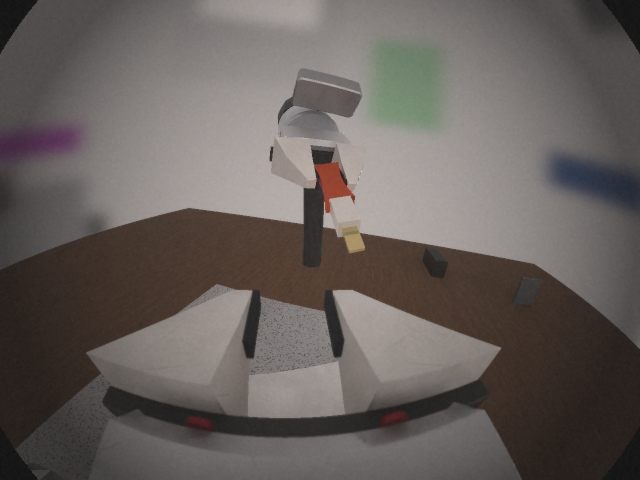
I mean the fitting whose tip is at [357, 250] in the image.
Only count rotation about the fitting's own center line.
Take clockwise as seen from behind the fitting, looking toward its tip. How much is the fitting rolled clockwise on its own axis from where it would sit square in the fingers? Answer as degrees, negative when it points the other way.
+16
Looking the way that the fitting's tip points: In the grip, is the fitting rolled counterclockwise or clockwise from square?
Clockwise
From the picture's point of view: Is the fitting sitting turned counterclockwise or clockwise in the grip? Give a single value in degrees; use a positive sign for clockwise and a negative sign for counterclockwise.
-16
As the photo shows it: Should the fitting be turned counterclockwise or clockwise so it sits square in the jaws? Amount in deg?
16° clockwise
